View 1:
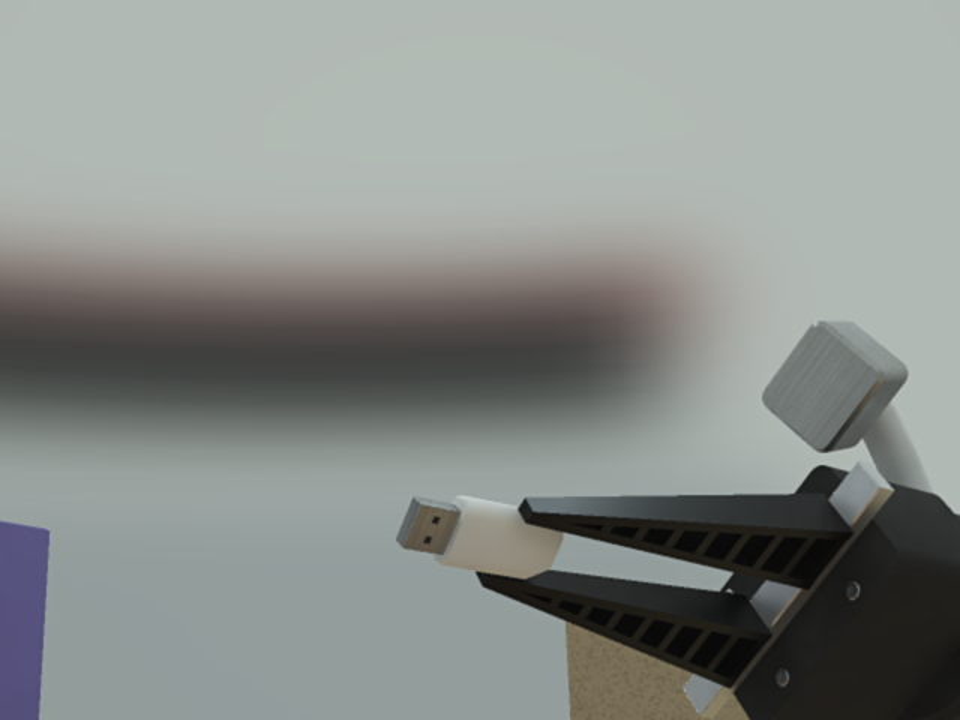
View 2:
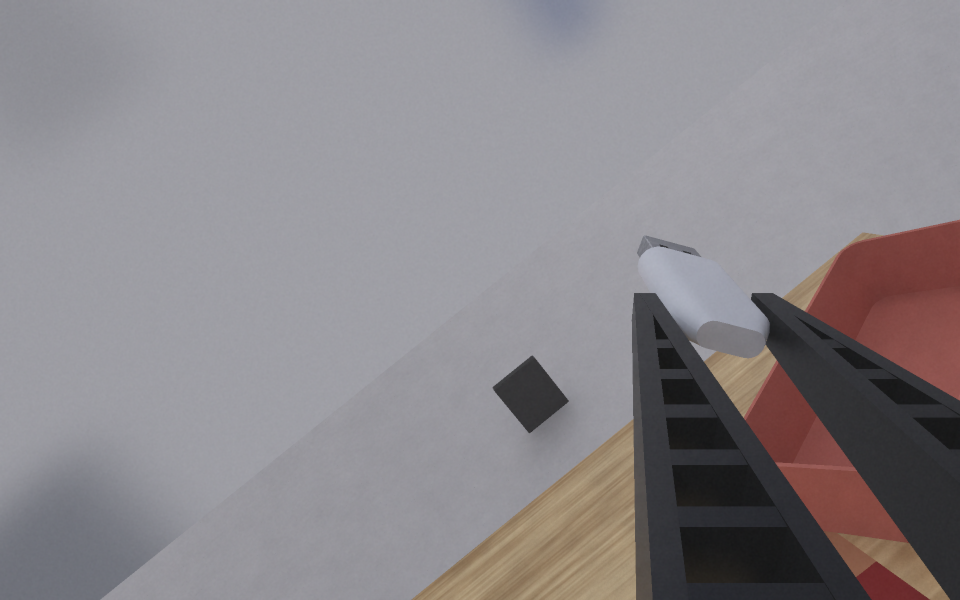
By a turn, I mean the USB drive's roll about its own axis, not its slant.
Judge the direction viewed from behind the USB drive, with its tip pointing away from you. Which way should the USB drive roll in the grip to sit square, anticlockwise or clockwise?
Anticlockwise

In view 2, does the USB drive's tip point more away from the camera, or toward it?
Away

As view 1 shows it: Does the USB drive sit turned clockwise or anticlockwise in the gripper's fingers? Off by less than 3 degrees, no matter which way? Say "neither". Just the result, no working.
Anticlockwise
